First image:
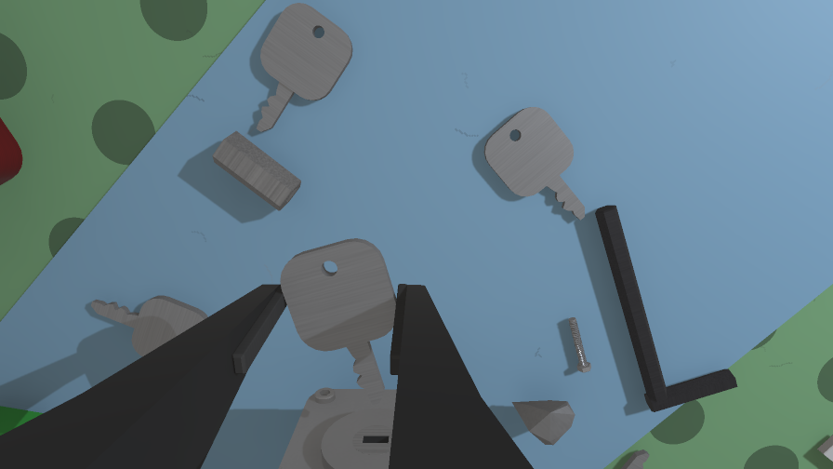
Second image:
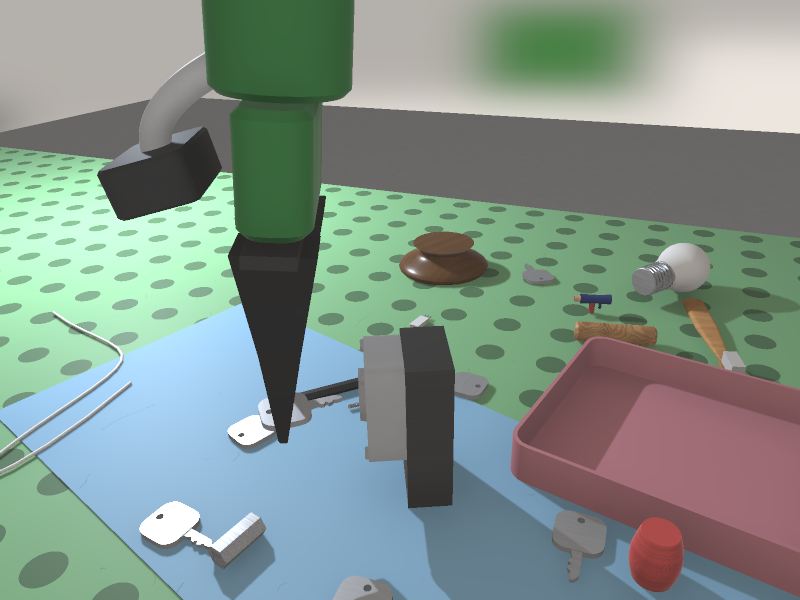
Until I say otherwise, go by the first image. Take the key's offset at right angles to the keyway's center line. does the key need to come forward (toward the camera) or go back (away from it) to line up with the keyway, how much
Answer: forward, 2.1 mm
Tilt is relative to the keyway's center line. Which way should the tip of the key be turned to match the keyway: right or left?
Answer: Left
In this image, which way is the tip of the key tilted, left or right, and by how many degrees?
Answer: Right, 16.0 degrees
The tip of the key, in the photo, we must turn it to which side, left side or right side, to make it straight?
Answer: left
